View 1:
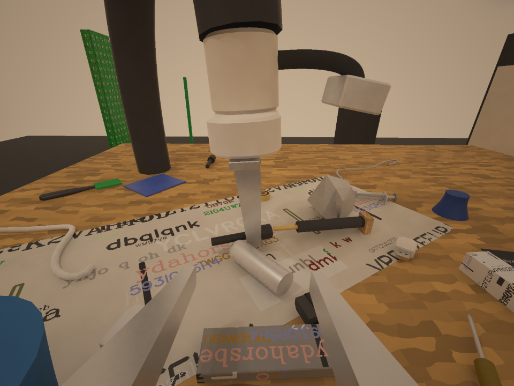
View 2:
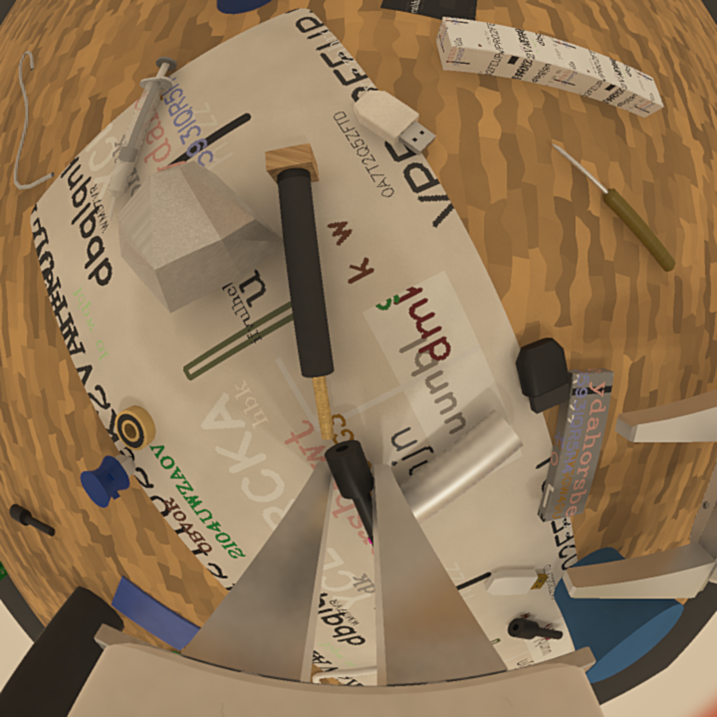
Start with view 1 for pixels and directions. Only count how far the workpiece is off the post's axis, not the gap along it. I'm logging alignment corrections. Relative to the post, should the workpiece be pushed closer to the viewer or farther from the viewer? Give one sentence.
It should be pushed farther from the viewer.

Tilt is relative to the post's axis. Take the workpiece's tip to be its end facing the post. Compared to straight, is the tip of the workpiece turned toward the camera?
No

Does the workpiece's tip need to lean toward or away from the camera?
It needs to lean toward the camera.

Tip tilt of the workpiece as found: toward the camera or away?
As found, the tip is tilted 10° away from the camera.

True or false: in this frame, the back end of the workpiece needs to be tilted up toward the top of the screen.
True

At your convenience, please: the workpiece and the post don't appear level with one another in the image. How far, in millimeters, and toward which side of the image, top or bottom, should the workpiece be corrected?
Toward the top, 2.1 mm

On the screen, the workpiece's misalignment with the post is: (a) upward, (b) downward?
(b) downward
